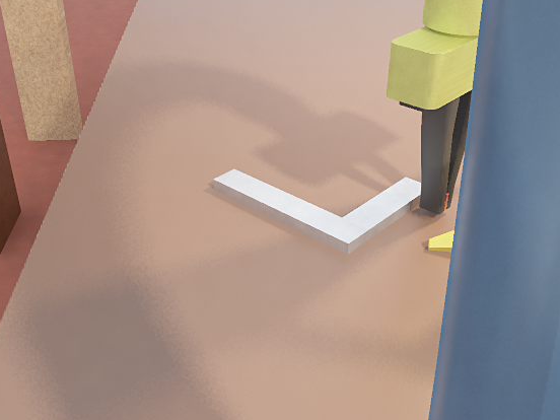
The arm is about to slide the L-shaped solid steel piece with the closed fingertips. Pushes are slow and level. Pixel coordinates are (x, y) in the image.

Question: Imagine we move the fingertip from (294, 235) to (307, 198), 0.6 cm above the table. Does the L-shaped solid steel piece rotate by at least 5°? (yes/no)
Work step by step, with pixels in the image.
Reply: In the image, it goes mostly up.
The center of mass is at (325, 207).
The push's line passes left of the center of mass.
Pushing up, left of the center of mass, turns it clockwise.
Answer: yes
